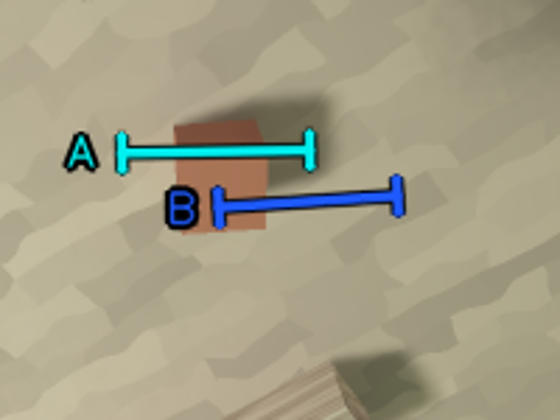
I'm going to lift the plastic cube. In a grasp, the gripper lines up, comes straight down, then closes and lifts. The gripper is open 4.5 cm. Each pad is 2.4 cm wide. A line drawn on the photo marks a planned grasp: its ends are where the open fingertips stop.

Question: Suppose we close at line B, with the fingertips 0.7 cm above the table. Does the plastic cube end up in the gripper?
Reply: No.
